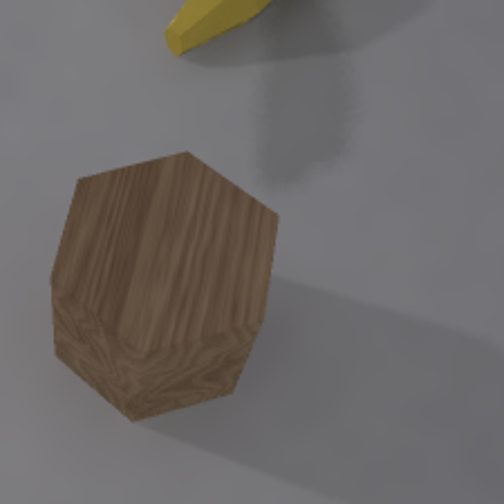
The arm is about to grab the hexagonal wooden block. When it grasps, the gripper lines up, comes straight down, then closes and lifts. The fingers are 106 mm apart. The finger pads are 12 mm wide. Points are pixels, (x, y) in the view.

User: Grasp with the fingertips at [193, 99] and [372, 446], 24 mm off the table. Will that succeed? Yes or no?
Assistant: No
